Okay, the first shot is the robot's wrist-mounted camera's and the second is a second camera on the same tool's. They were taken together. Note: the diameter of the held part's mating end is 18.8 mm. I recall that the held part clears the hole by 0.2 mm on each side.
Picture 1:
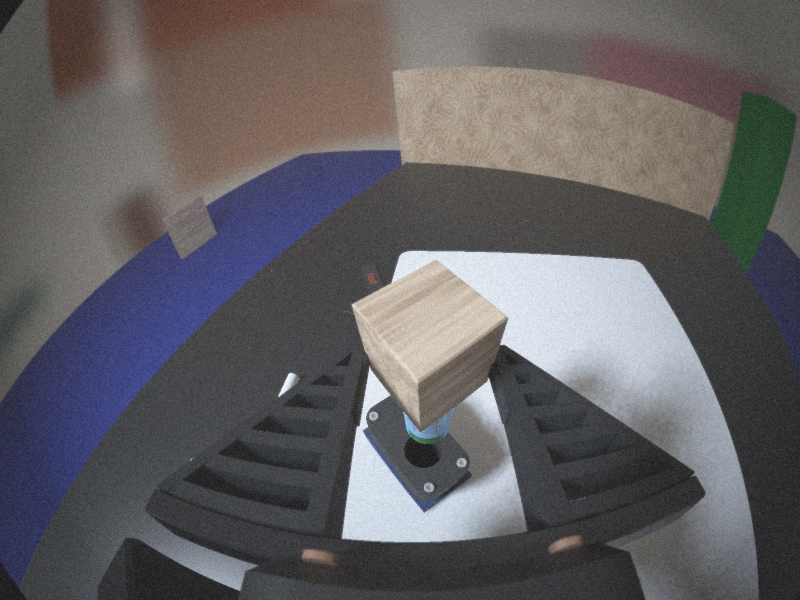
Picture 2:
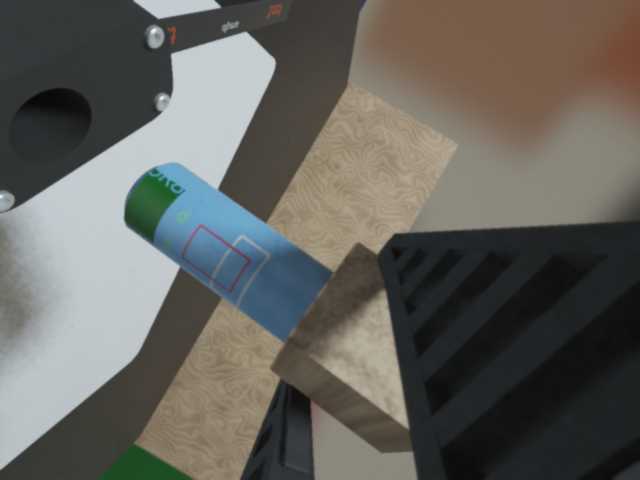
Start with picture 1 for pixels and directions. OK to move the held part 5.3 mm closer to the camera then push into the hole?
No. Tilt the held part's back end 2.4° right, pivoting on its leading end. Then make that move, and guide it straight in.
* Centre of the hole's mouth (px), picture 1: [423, 449]
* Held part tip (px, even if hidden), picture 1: [427, 425]
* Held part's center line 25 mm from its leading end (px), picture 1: [428, 403]
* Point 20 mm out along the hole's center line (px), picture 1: [425, 438]
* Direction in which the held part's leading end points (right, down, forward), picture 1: [0.04, 0.68, 0.73]
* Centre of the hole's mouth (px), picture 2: [53, 127]
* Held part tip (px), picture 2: [150, 192]
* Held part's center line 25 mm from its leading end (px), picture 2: [236, 254]
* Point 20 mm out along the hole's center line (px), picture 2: [121, 180]
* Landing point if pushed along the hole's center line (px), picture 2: [72, 131]
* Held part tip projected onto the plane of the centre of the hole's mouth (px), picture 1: [425, 440]
